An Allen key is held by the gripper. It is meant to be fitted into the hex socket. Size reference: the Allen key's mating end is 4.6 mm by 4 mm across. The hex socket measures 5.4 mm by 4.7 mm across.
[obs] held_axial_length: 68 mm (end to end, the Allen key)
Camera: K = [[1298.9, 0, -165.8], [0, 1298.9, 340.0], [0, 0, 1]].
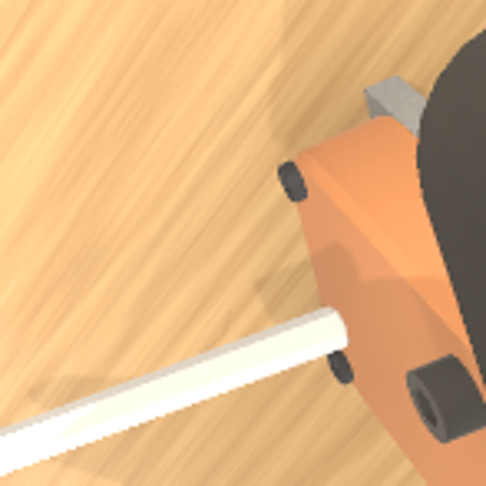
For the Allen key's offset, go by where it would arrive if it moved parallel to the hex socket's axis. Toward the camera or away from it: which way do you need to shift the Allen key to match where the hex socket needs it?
Away
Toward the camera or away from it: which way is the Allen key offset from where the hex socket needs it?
Toward
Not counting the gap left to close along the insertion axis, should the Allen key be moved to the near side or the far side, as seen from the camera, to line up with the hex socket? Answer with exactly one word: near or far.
far
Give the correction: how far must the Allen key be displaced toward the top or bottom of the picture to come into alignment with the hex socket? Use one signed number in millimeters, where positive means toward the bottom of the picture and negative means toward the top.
+11.7 mm
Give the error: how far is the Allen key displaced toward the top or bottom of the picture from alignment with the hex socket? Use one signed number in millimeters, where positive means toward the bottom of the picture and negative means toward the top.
-11.7 mm
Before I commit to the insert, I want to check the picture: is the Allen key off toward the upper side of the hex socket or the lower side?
It's off toward the upper side in the picture.
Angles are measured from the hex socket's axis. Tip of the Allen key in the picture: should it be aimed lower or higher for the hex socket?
higher
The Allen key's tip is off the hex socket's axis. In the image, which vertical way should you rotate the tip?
Up
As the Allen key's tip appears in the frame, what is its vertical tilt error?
Tip tilted down
